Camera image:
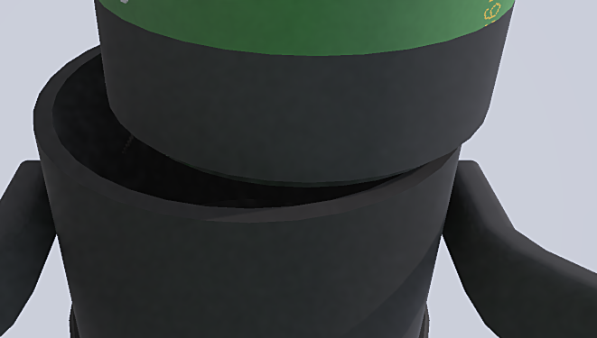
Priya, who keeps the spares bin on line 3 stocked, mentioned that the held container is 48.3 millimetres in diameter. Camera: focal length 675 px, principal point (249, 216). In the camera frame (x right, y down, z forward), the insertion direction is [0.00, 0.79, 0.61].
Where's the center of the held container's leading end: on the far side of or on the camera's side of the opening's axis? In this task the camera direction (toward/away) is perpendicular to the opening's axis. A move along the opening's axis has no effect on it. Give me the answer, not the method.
far side

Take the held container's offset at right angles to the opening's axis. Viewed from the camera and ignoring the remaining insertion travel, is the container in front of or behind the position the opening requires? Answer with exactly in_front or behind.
behind
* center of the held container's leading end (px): (295, 90)
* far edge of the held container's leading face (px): (293, 26)
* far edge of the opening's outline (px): (255, 21)
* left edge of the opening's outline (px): (59, 90)
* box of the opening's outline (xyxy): [53, 21, 445, 207]
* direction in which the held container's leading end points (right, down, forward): [0.00, 0.79, 0.61]
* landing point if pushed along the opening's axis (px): (295, 91)
